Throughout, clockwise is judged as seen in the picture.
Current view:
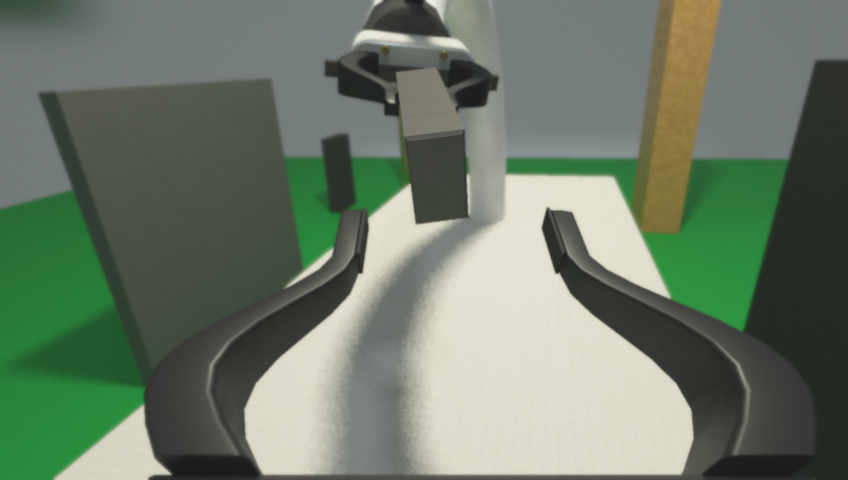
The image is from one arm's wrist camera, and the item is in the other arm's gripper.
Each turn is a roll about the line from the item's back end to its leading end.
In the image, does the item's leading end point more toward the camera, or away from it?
Toward
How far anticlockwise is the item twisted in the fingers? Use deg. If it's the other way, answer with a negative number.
12
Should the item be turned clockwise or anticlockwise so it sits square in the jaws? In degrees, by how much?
12° clockwise
